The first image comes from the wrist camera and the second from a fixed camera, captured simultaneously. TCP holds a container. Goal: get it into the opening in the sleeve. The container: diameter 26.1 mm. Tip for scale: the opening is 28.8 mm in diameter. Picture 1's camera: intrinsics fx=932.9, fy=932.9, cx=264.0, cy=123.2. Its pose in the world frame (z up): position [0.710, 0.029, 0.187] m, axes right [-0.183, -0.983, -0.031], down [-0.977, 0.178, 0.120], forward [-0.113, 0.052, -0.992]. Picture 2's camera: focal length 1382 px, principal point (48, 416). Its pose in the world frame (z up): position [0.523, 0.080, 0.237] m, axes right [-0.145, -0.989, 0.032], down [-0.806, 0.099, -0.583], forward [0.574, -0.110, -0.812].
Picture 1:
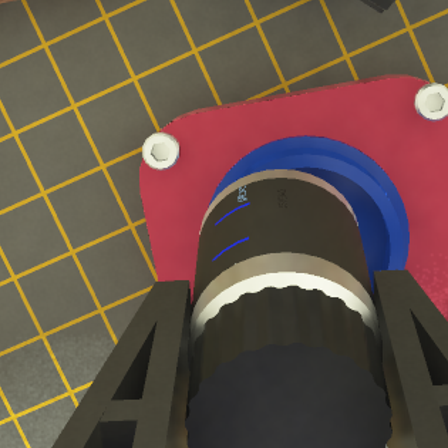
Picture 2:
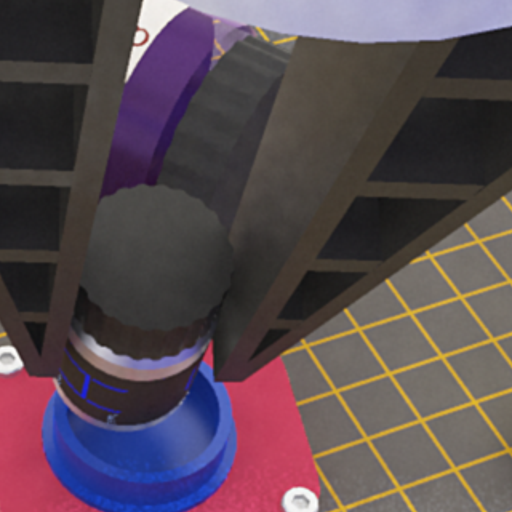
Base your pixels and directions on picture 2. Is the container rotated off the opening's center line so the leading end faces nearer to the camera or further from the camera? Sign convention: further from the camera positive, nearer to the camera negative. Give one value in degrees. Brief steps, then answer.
Leading end at (120, 367)
30 mm back along its center line: (140, 300)
If it were straight, that would be at (134, 257)
The difference has a component of 36.9 px nearer to the camera
At about 4.56 px/mm, that's 36.9 / 4.56 = 8.1 mm
Its tail end leans asin(8.1 / 30) = 16° that way, so its leading end points further from the camera
=> 16
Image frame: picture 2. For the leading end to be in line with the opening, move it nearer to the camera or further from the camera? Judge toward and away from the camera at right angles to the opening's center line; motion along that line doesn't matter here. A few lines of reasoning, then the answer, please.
Picture 2: leading end at (120, 367), opening at (143, 408)
Picture 1: leading end at (279, 235), opening at (306, 249)
Let g be the gap along the axis, d the offset away from picture 2's camera, and s the offset to the right in picture 2
s ≈ -5.1 mm
In picture 2 it looks 6.7 mm out along the axis: 0.59 g + 0.8 d + 0.01 s = 6.7
In picture 1 it looks -2.6 mm out along the axis: 0.25 g - 0.95 d + 0.16 s = -2.6
Solving: g = 6.6 mm, d = 3.6 mm
=> Nearer
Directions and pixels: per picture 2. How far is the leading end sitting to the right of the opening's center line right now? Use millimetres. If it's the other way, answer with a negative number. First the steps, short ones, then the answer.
Leading end at (120, 367), opening at (143, 408)
Gap along the axis ≈ 6.6 mm
Pushed straight in, it lands at (118, 389)
Its miss has a component of 27.1 px to the left
Scale that way ≈ 5.36 px/mm
Offset = 27.1 / 5.36 = 5.1 mm
=> -5.1
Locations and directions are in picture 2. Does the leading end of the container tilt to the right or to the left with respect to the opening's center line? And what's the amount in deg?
Left, 4°
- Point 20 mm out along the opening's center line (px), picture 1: (308, 283)
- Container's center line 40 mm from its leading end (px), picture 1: (287, 394)
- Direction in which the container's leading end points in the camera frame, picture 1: [-0.01, -0.39, 0.92]
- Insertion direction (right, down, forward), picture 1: [0.03, -0.12, 0.99]
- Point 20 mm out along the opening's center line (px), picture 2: (153, 340)
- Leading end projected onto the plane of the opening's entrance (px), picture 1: (279, 226)
